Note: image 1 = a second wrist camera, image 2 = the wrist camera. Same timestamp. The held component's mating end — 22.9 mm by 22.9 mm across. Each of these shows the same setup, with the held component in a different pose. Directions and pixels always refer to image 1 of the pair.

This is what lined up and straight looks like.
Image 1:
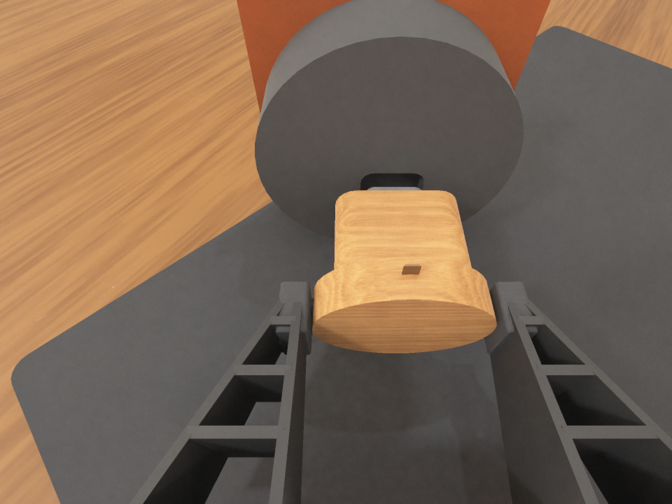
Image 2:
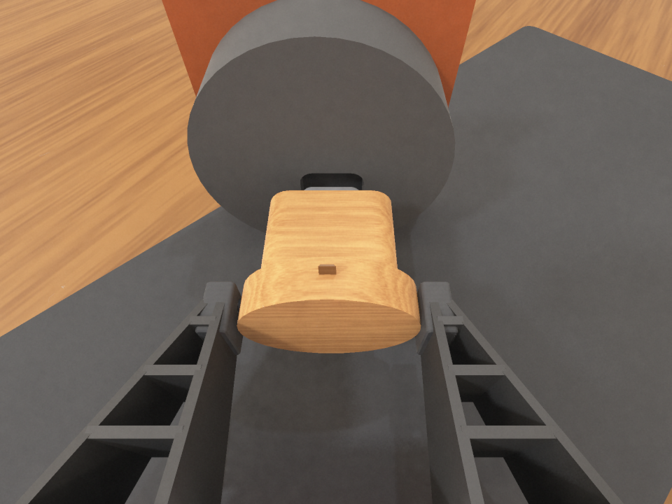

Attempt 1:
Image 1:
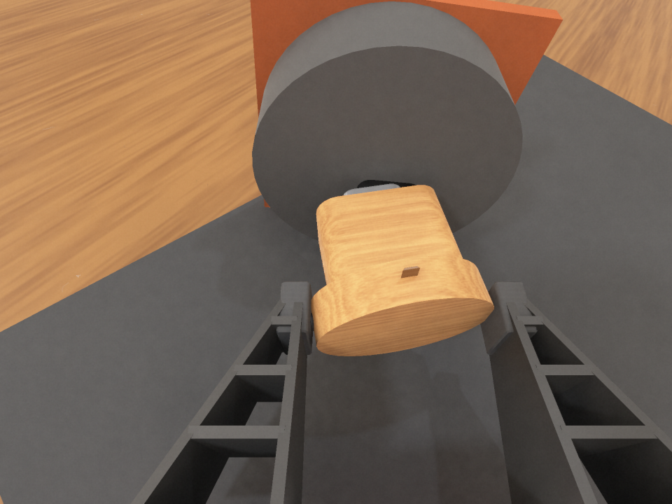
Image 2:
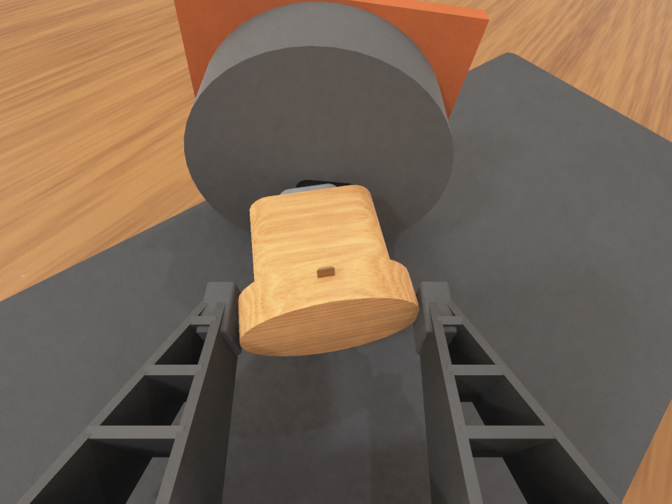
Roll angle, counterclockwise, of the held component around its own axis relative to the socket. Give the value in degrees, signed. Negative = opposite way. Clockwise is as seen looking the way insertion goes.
7

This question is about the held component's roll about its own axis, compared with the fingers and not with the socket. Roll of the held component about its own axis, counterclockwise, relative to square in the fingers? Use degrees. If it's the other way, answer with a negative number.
0

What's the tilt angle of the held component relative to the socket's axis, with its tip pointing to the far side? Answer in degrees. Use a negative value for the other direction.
-3

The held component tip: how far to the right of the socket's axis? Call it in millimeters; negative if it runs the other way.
-6

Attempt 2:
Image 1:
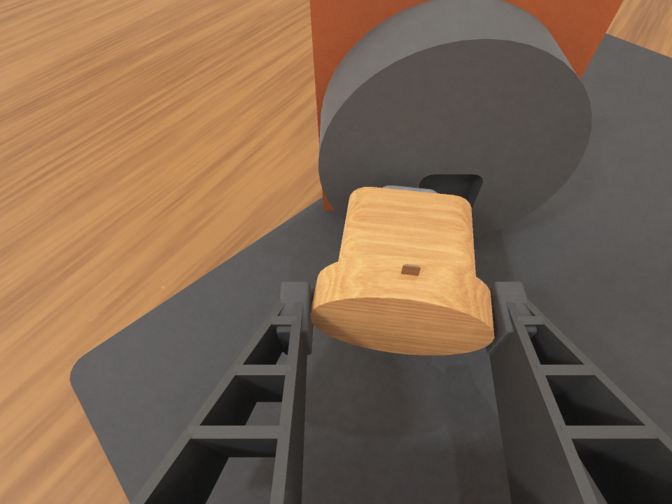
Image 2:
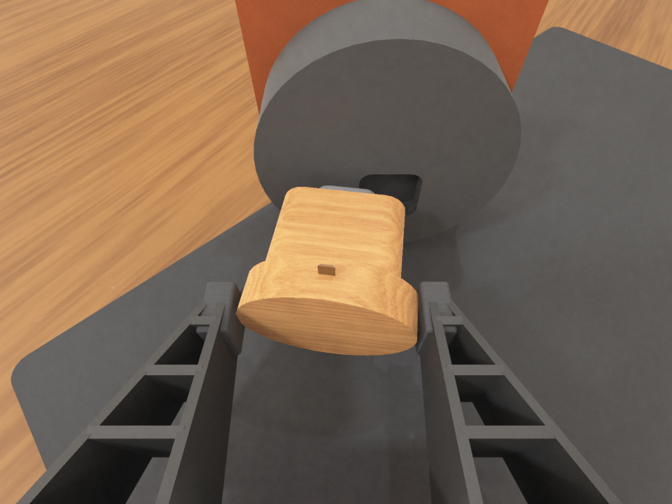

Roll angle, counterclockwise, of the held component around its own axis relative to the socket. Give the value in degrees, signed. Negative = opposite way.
0

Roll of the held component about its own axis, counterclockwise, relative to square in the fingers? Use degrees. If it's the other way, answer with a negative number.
0

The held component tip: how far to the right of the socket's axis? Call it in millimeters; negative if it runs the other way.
-16
